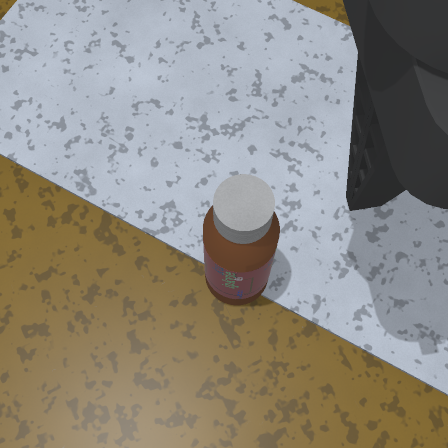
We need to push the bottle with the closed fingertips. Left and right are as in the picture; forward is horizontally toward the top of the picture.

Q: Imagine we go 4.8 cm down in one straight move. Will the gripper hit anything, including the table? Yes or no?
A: No
